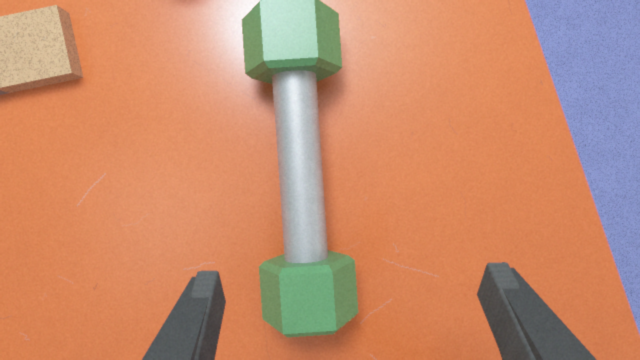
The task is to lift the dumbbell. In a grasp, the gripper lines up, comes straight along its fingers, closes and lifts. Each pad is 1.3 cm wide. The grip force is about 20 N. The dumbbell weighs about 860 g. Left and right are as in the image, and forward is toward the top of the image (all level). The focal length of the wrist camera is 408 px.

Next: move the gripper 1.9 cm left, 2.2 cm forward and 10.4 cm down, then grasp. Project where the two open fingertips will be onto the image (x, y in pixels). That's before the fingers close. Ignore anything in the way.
(232, 195) and (374, 191)

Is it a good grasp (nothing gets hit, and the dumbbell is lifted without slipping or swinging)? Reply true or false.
true
